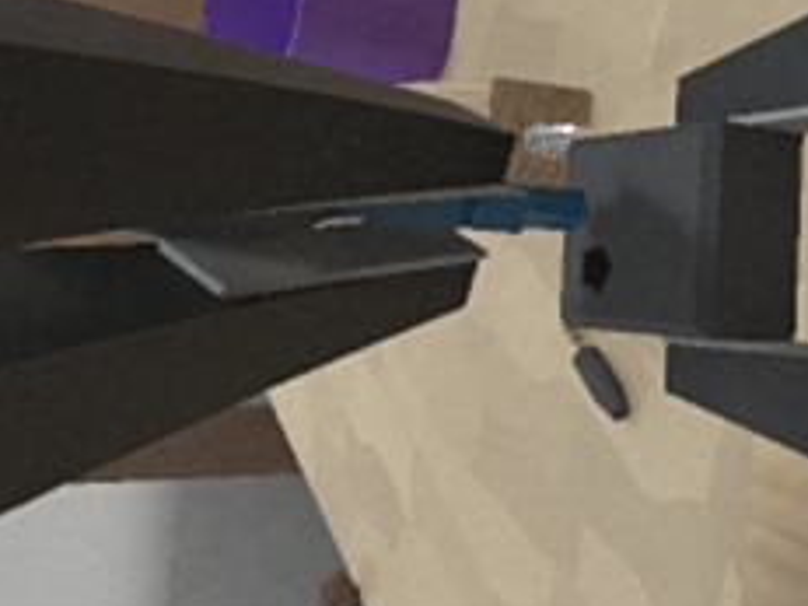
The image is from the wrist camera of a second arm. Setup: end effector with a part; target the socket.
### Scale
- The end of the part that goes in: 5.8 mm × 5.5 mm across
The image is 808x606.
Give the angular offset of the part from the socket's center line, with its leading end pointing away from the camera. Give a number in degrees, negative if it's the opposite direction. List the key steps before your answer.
Leading end at (576, 208)
10 mm back along its center line: (510, 204)
If it were straight, that would be at (511, 202)
The difference has a component of 1.3 px away from the camera
At about 4.38 px/mm, that's 1.3 / 4.38 = 0.3 mm
Its rear end leans asin(0.3 / 10) = 2° that way, so its leading end points towards the camera
Final answer: -2
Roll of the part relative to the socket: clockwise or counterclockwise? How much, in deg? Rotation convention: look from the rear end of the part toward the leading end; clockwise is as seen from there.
Can't tell exactly from this view: somewhere between 31° clockwise and 1° counterclockwise. A closer look or another angle would help.
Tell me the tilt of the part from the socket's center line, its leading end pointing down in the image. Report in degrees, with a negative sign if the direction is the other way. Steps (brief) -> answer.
Leading end at (576, 208)
10 mm back along its center line: (510, 204)
If it were straight, that would be at (511, 202)
The difference has a component of 1.7 px down in the image
At about 8.05 px/mm, that's 1.7 / 8.05 = 0.2 mm
Its rear end leans asin(0.2 / 10) = 1° that way, so its leading end points up in the image
Final answer: -1
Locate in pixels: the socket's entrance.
(594, 267)
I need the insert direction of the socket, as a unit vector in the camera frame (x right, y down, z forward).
[0.78, 0.06, 0.62]
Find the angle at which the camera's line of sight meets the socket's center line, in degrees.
53
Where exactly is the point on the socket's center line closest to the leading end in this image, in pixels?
(573, 266)
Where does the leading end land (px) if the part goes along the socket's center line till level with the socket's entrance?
(597, 210)
